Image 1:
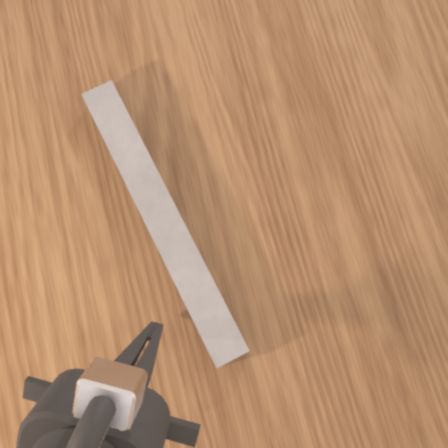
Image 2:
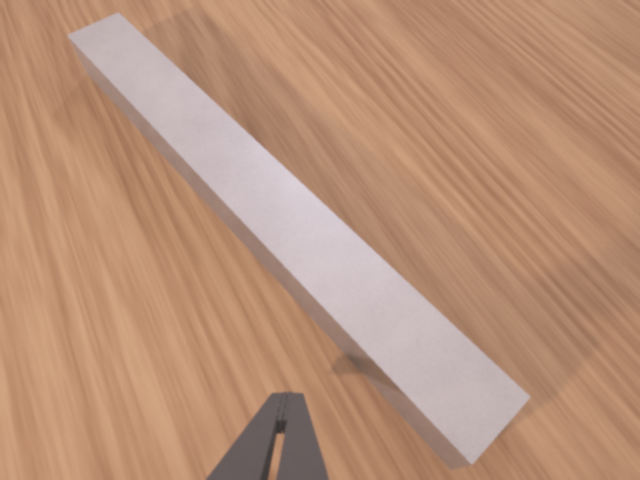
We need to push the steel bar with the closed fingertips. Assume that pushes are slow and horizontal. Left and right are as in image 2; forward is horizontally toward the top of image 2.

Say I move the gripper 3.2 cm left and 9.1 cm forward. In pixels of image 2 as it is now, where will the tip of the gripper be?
(224, 185)

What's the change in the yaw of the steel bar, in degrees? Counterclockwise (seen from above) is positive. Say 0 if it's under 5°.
0
